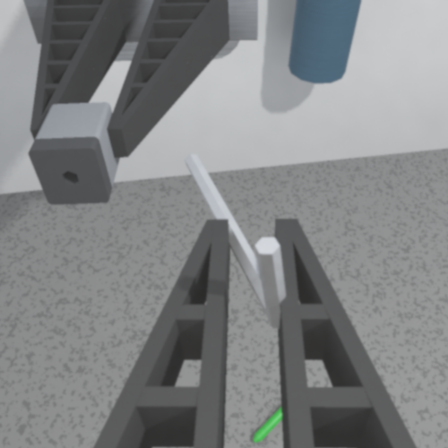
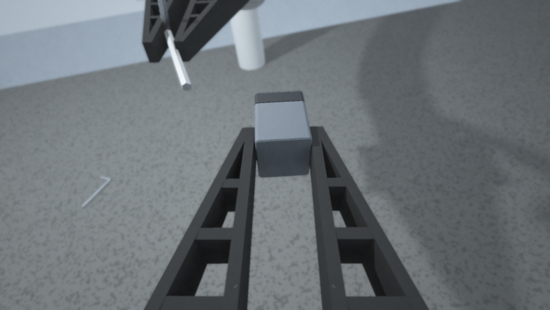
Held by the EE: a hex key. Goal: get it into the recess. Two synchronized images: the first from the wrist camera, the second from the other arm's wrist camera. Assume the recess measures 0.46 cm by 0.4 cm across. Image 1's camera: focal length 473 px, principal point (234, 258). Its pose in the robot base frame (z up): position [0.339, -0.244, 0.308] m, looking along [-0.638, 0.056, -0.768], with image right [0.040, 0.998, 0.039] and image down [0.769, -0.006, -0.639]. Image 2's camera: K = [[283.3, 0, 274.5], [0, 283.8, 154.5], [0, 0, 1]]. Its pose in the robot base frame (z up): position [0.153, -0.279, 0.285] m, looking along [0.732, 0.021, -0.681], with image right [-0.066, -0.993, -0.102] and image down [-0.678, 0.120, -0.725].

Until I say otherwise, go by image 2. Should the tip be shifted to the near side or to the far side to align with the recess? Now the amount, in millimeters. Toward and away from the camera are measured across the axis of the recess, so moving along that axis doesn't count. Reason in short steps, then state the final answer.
Image 2: tip at (186, 87), recess at (279, 112)
Image 1: tip at (191, 159), recess at (70, 178)
Let g be the gap along the axis, d the offset away from image 2's camera, and s the offset to the right in image 2
s ≈ -34.4 mm
In image 2 it looks 12.4 mm out along the axis: 0.63 g - 0.75 d - 0.2 s = 12.4
In image 1 it looks -14.6 mm out along the axis: 0.64 g + 0.57 d + 0.51 s = -14.6
Solving: g = 6.4 mm, d = -2.0 mm
Answer: far side, 2.0 mm
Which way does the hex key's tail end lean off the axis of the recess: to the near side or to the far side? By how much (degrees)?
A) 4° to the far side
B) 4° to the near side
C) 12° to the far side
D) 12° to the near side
A
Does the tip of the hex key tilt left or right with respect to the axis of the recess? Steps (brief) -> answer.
Tip at (186, 87)
50 mm back along its center line: (167, 32)
If it were straight, that would be at (203, 28)
The difference has a component of 35.6 px left
At about 2.17 px/mm, that's 35.6 / 2.17 = 16.4 mm
Its tail end leans asin(16.4 / 50) = 19° that way, so its tip points right
Answer: right
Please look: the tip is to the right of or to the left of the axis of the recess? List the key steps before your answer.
Tip at (186, 87), recess at (279, 112)
Gap along the axis ≈ 6.5 mm
Pushed straight in, it lands at (183, 97)
Its miss has a component of 96.2 px left
Scale that way ≈ 2.79 px/mm
Offset = 96.2 / 2.79 = 34.5 mm
Answer: left
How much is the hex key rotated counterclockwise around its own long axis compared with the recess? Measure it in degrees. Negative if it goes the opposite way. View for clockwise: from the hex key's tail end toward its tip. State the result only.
7
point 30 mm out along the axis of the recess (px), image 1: (40, 259)
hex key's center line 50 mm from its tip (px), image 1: (276, 312)
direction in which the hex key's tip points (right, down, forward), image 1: [-0.35, -0.66, 0.66]
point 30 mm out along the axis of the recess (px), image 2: (275, 69)
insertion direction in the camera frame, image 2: [0.05, 0.73, -0.68]
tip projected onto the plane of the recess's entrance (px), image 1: (192, 144)
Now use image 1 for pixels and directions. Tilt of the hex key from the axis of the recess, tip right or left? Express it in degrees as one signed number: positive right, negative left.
-18
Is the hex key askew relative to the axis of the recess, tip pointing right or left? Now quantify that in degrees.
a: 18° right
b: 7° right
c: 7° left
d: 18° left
d
